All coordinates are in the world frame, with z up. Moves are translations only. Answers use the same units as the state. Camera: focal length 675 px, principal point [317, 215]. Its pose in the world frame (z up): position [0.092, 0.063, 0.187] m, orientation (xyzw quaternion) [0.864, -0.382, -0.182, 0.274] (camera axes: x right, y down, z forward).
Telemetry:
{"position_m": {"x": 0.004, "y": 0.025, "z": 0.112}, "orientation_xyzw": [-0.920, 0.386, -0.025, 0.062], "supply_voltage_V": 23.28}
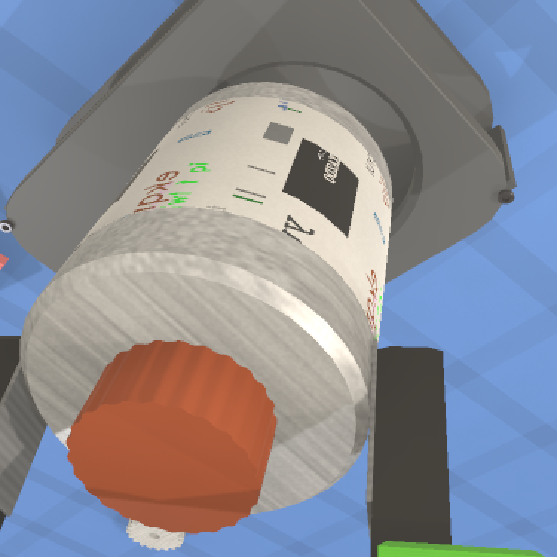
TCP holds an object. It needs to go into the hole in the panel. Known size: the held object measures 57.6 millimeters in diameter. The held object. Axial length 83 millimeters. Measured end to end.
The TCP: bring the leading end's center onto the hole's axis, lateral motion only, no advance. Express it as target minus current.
{"x": 0.001, "y": -0.006, "z": 0.000}

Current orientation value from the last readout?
[-0.920, 0.386, -0.025, 0.062]

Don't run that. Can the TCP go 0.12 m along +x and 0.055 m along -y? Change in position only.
{"x": 0.120, "y": -0.055, "z": 0.000}
